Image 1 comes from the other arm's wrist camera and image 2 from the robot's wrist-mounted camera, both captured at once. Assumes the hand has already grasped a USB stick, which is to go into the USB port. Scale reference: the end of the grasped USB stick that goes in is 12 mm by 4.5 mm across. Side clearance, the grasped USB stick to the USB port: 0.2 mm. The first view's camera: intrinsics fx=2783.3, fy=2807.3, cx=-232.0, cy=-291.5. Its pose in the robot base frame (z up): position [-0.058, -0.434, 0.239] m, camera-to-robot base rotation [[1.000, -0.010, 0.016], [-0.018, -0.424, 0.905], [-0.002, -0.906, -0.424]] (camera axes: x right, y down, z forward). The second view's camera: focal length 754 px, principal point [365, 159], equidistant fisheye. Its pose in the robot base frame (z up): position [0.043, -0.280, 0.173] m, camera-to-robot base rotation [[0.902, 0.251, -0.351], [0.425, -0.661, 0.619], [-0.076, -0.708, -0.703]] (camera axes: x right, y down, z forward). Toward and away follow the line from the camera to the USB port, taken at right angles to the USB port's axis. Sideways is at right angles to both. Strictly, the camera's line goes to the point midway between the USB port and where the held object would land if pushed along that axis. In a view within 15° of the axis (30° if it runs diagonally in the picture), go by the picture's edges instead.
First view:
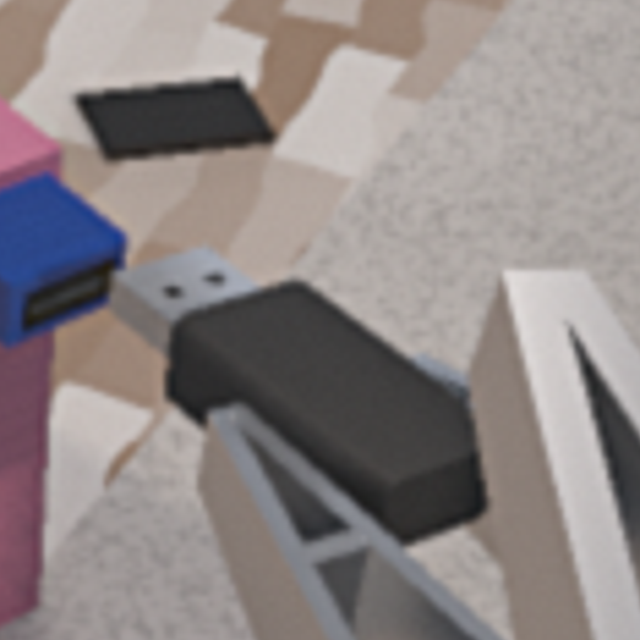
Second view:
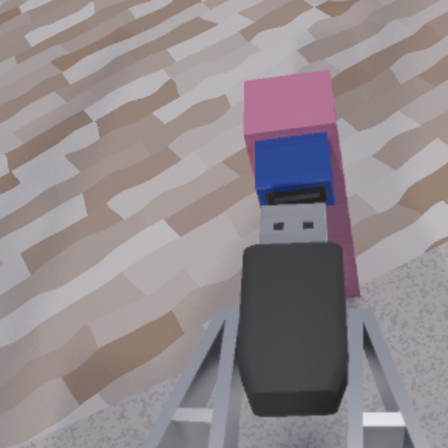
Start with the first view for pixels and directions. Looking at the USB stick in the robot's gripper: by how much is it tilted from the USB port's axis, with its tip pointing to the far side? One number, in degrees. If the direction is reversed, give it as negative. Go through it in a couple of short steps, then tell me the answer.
Tip at [157, 277]
30 mm back along its center line: [357, 435]
If it were straight, that would be at [365, 445]
The difference has a component of 11.9 px to the near side
At about 6.07 px/mm, that's 11.9 / 6.07 = 2.0 mm
Its tail end leans asin(2.0 / 30) = 4° that way, so its tip points to the far side
=> 4

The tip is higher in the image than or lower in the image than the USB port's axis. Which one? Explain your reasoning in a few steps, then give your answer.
Tip at [157, 277], USB port at [69, 293]
Gap along the axis ≈ 12.9 mm
Pushed straight in, it lands at [77, 213]
Its miss has a component of 67.1 px toward the top of the picture
Scale that way ≈ 9.62 px/mm
Offset = 67.1 / 9.62 = 7.0 mm
=> higher

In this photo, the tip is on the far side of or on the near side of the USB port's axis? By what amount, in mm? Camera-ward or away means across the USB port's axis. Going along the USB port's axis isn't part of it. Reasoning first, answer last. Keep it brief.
The first view: tip at [157, 277], USB port at [69, 293]
The second view: tip at [294, 212], USB port at [296, 197]
Let g be the gap along the axis, d the offset away from the first view's camera, and s the offset downward in the first view
s ≈ -7.0 mm
In the first view it looks 5.7 mm out along the axis: 0.79 g + 0.62 d + 0.01 s = 5.7
In the second view it looks -0.5 mm across the axis (right is positive): 0.74 d - 0.68 s = -0.5
Solving: g = 12.9 mm, d = -7.1 mm
=> 7.1 mm to the near side

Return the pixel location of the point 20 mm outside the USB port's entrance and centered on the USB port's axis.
[193, 398]

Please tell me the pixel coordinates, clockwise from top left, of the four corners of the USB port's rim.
[23, 294], [117, 255], [114, 293], [22, 332]

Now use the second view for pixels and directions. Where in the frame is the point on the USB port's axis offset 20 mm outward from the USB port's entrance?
[300, 274]

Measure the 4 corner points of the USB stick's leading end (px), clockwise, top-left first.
[261, 204], [325, 202], [326, 219], [263, 221]

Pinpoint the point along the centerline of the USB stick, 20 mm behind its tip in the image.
[293, 296]

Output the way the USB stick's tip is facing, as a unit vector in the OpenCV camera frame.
[-0.06, -0.66, 0.75]

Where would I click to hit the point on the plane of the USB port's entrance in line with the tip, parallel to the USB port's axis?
[291, 163]
